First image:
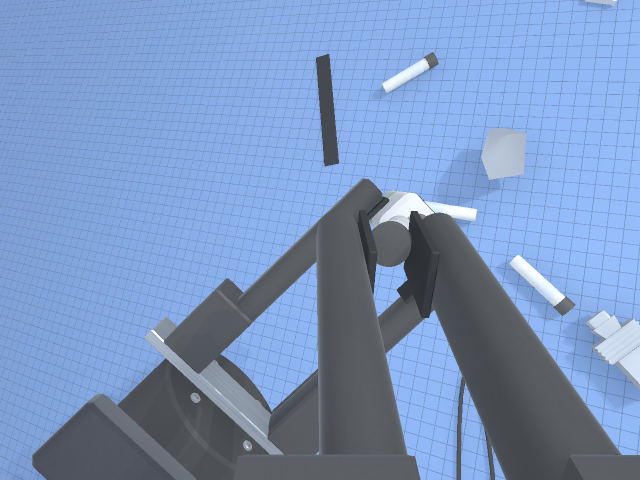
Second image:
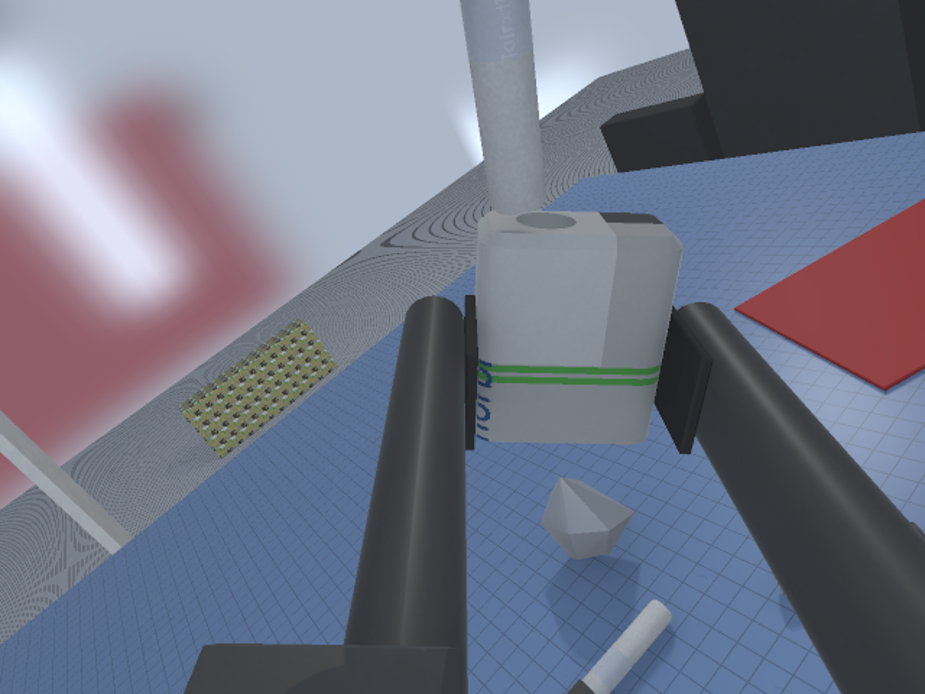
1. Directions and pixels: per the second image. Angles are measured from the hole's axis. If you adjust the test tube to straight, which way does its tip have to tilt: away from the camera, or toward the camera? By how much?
Toward the camera, 11 degrees
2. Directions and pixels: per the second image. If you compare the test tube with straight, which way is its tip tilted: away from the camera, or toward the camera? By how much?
Away from the camera, 11 degrees
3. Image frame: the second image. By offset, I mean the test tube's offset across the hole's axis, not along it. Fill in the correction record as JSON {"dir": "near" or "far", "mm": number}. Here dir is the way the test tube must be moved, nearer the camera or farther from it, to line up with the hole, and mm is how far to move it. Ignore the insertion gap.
{"dir": "far", "mm": 6.7}
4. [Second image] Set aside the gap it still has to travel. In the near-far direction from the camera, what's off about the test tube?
It's too near the camera.
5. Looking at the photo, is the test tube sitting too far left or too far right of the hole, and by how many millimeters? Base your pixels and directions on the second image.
Too far left, 5.6 mm
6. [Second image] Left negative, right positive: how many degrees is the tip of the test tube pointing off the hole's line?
10°
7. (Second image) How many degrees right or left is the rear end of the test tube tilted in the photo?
10° left.
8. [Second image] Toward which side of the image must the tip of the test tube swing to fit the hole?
Left
